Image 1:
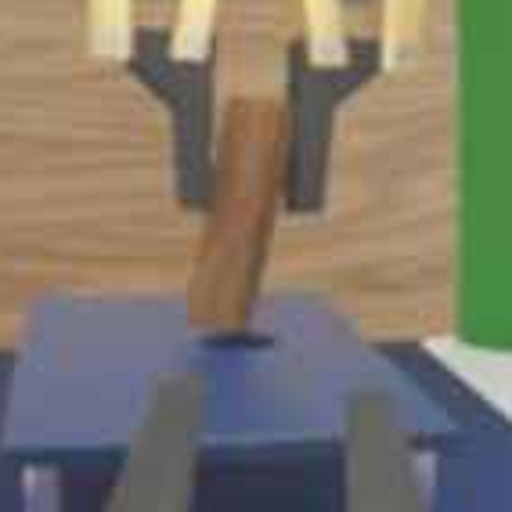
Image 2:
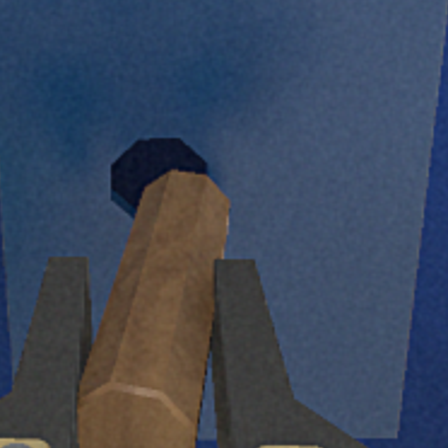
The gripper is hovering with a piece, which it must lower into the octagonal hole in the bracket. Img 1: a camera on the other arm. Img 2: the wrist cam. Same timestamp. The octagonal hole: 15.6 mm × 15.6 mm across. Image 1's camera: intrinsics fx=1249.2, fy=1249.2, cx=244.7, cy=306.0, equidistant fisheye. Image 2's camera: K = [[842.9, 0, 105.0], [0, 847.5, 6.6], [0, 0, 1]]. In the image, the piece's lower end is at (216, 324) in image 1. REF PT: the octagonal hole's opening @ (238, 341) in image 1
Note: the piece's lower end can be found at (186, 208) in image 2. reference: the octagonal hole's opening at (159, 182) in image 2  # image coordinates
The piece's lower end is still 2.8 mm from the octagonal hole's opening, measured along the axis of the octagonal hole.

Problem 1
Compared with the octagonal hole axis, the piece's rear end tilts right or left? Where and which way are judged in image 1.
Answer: right

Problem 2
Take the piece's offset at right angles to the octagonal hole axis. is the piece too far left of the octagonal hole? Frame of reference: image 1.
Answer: yes

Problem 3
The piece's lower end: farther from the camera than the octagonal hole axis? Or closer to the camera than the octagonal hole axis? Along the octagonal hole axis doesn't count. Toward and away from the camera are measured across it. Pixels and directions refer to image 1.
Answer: farther

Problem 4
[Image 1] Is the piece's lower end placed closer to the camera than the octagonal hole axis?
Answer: no

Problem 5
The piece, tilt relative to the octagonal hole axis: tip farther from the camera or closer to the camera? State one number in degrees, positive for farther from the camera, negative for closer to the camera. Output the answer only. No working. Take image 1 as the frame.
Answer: -2
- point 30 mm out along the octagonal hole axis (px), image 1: (239, 189)
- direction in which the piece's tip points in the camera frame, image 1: [-0.21, 0.97, 0.16]
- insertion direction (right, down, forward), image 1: [0.00, 0.98, 0.19]
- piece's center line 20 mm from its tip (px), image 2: (167, 288)
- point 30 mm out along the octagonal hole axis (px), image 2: (171, 306)
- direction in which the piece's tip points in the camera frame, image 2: [0.22, -0.33, 0.92]
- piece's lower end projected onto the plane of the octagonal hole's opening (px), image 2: (185, 198)
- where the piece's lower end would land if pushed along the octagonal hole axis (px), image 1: (216, 338)
